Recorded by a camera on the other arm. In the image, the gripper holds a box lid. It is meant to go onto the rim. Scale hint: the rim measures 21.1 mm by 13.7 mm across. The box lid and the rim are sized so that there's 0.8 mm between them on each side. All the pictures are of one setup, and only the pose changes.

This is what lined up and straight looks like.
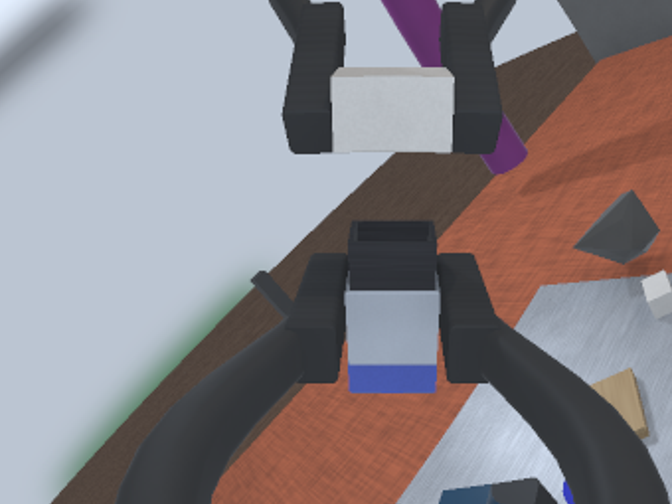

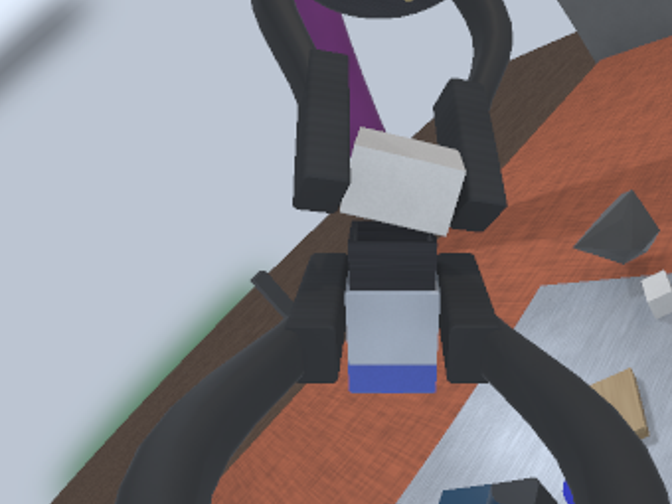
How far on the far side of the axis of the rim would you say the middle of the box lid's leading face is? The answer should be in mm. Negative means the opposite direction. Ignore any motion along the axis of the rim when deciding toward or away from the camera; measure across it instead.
2.6

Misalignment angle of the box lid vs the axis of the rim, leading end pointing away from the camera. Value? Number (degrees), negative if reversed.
0

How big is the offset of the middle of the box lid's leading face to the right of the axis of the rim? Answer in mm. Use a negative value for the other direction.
0.3

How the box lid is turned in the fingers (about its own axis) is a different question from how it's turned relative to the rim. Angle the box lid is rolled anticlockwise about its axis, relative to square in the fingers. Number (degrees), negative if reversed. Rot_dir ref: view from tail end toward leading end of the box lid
-15
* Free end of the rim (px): (392, 231)
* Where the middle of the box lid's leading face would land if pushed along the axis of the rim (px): (393, 227)
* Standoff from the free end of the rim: 4.4 mm

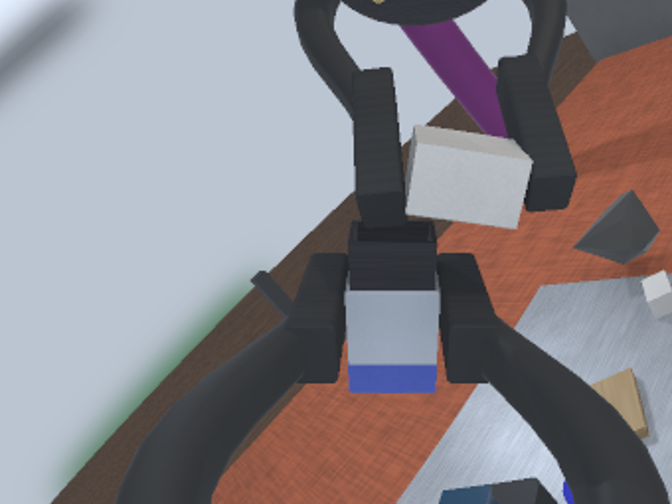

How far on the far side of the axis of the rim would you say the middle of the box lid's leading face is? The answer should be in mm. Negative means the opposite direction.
-0.8

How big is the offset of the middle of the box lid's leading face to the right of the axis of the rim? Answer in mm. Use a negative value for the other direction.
15.6

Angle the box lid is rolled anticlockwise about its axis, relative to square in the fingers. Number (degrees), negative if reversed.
0
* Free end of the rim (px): (392, 231)
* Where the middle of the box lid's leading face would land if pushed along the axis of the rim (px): (456, 234)
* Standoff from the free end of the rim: 7.0 mm

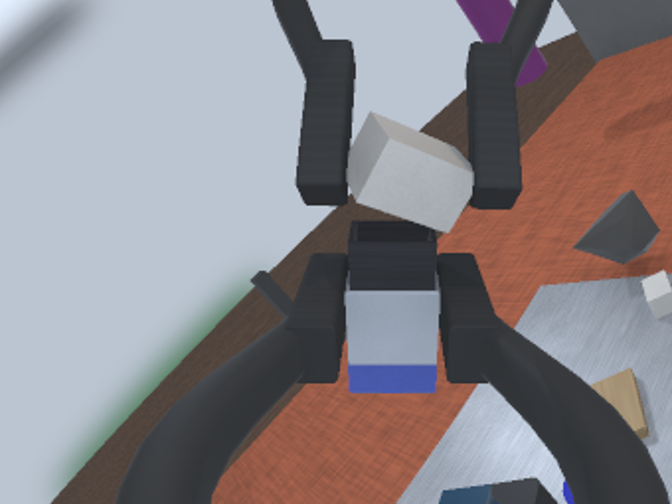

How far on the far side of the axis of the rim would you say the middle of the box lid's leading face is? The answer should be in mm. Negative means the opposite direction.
3.1

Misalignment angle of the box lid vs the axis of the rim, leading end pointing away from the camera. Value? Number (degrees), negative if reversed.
1

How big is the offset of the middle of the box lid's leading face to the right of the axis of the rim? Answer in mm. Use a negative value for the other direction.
0.2

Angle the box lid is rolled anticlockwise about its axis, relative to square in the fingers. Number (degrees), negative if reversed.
19
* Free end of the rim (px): (392, 231)
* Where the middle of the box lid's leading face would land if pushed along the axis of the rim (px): (393, 226)
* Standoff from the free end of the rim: 6.8 mm

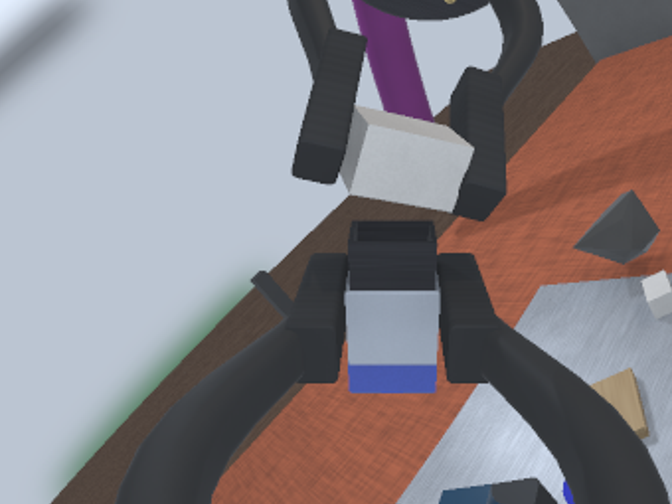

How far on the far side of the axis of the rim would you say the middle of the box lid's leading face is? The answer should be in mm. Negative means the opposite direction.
2.6

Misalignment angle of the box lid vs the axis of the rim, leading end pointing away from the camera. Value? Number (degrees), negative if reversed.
-1

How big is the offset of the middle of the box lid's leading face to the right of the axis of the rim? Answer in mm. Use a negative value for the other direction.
0.0

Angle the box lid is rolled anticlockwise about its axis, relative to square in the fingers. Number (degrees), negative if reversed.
10
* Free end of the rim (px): (392, 231)
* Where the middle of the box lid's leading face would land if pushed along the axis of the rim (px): (392, 227)
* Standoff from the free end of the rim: 10.0 mm

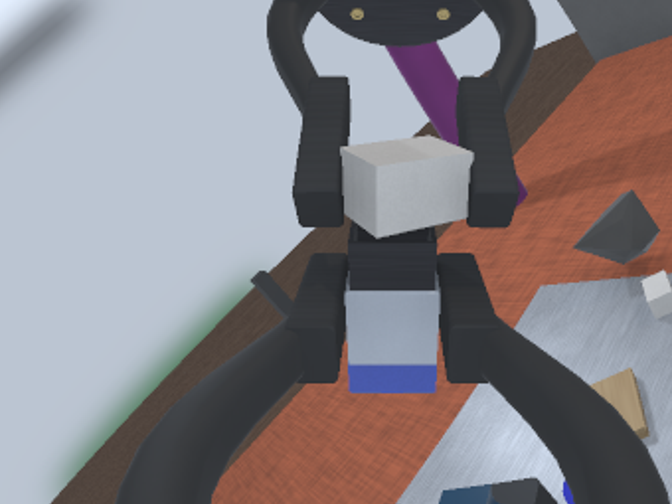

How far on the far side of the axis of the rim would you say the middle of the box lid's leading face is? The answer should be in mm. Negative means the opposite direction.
0.3

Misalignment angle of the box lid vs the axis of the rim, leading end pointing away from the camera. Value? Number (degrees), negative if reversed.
0

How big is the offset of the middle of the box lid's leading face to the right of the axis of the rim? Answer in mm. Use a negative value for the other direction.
2.9

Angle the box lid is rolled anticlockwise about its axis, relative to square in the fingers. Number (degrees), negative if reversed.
30
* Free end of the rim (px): (392, 231)
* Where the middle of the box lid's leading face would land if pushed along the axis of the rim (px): (404, 230)
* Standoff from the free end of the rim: 4.1 mm

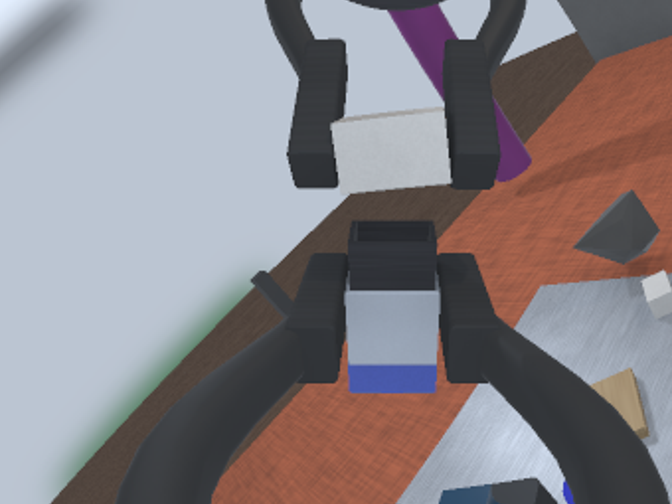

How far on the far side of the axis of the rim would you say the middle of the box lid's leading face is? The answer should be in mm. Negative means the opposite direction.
3.7

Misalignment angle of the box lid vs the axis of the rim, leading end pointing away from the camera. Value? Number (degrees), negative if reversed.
-8

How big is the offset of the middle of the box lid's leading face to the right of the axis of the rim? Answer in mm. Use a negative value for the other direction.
1.3

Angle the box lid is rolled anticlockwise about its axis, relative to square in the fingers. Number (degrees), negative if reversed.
-3
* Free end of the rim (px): (392, 231)
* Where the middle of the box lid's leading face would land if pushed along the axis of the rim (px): (397, 225)
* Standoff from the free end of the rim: 11.6 mm

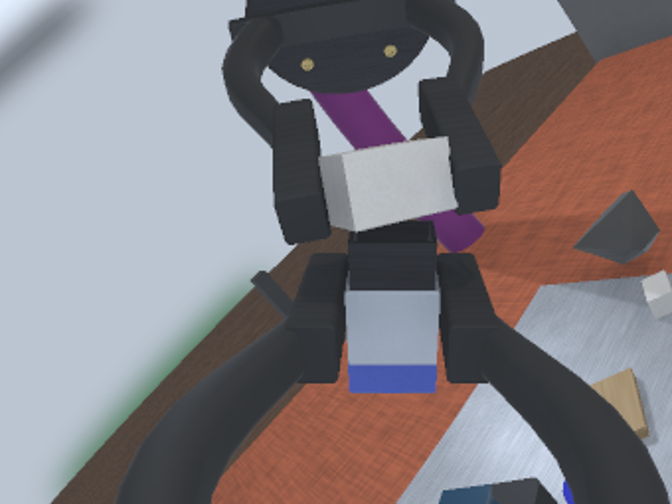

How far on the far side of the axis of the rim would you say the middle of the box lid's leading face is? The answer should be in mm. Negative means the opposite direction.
-4.4

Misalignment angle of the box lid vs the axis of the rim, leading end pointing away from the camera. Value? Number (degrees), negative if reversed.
-13

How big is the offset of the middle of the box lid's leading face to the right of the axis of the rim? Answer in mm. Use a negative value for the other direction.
-0.2

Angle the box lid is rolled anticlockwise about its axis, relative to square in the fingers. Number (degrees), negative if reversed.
20
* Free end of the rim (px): (392, 231)
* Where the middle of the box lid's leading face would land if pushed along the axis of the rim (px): (391, 238)
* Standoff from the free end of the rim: 5.6 mm
